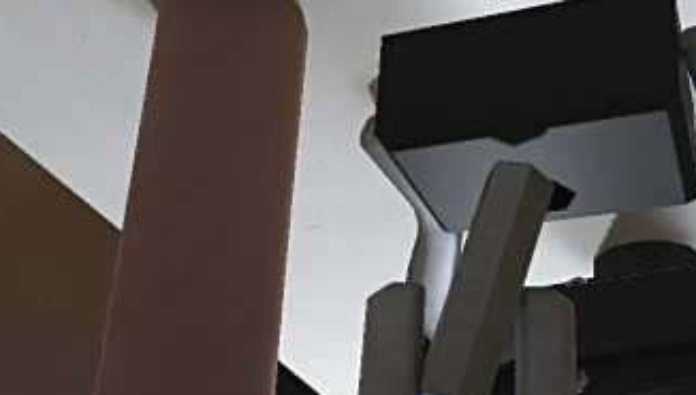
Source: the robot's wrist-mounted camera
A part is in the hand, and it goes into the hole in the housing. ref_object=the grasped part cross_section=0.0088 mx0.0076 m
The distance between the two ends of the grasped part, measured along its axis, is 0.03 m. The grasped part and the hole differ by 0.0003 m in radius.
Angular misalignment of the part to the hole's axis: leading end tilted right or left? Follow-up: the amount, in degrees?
15.3 degrees right

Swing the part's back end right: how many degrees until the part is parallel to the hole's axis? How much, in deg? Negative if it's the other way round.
15.3

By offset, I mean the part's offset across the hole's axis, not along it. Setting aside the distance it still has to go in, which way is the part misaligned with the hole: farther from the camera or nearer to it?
Nearer

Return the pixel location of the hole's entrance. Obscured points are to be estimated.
(542, 197)

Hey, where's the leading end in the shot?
(521, 177)

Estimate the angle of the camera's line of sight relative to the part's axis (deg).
60.4

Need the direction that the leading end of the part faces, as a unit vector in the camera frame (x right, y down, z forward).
[0.29, -0.90, 0.33]

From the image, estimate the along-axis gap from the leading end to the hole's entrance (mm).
3.3

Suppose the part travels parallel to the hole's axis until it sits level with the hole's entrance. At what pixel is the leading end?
(521, 153)

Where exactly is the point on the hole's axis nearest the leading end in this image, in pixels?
(542, 219)

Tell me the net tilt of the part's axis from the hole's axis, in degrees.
15.3
